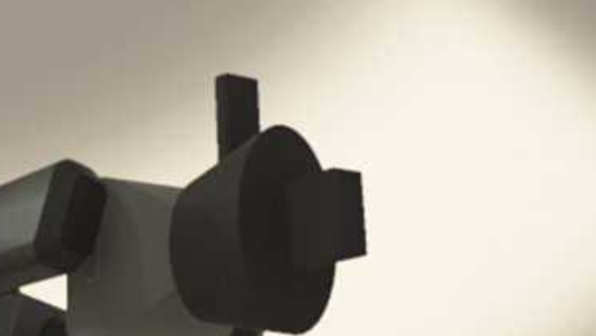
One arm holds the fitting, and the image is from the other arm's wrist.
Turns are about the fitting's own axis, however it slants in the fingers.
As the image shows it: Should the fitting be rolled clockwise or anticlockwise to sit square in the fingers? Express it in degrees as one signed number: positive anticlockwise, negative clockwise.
-16

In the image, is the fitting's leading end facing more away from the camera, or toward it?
toward

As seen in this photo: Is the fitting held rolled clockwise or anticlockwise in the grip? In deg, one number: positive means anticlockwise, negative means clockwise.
16

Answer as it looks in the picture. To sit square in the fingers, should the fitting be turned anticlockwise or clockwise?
clockwise
